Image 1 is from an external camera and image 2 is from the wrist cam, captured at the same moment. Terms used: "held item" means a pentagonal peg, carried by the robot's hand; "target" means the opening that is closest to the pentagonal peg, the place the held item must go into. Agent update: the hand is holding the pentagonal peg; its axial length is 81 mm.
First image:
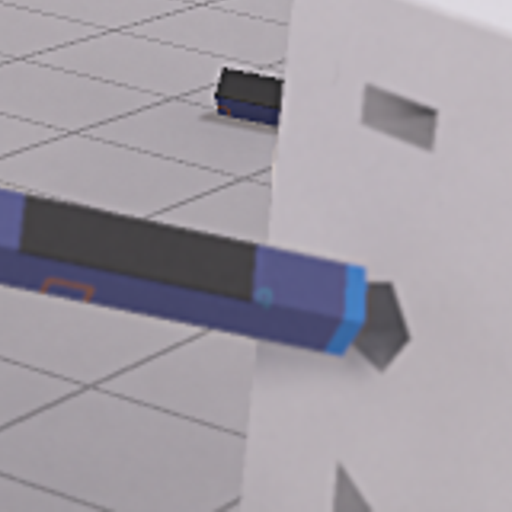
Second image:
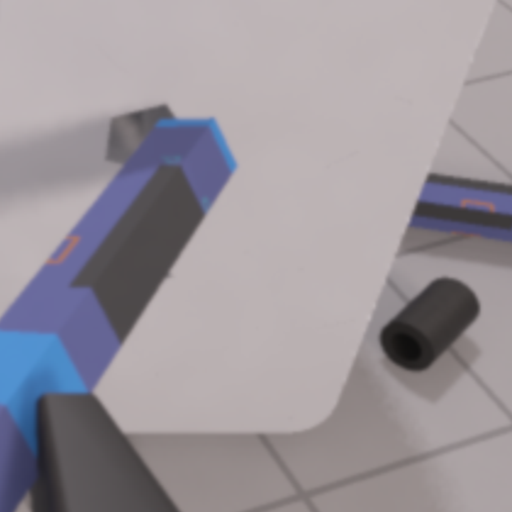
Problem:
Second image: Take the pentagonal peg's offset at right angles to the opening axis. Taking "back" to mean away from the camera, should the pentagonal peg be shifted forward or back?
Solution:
back

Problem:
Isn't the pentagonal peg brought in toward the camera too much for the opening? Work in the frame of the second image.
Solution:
Yes

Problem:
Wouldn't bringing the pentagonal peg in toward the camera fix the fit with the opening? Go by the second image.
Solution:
No

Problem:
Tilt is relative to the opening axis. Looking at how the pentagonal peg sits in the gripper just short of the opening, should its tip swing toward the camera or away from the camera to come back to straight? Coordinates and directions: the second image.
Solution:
Its tip should swing 20° toward the camera.

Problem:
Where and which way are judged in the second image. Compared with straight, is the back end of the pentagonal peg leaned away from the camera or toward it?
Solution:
Toward the camera

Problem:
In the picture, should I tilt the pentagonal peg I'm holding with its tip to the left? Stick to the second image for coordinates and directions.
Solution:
Yes

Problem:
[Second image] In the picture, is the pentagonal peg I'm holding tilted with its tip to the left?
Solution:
No

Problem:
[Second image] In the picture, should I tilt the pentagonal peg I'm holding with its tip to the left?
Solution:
Yes

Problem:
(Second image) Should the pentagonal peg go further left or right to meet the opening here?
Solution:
left
